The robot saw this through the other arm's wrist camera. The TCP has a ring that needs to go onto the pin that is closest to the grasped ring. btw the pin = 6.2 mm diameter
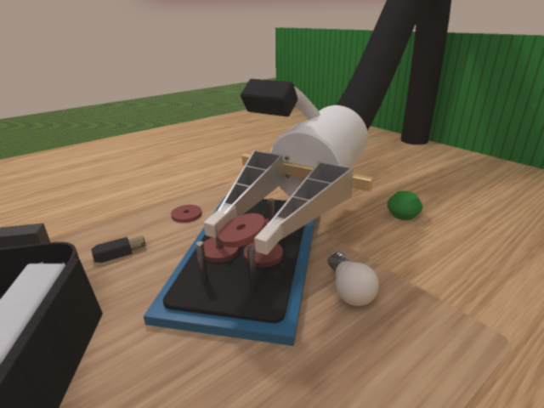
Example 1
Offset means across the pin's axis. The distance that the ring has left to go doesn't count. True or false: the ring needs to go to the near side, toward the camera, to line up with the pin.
False
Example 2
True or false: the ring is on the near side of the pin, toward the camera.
True
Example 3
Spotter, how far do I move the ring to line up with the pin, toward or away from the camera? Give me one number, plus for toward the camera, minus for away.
-7 mm
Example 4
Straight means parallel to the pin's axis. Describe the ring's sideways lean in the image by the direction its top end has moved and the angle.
Left, 16.6°
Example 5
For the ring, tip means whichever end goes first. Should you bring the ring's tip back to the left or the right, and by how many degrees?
The left, 16.6°
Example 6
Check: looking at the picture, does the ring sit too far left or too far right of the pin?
Too far left
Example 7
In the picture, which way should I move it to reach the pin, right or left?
right
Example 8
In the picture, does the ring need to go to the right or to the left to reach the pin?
It needs to go to the right.
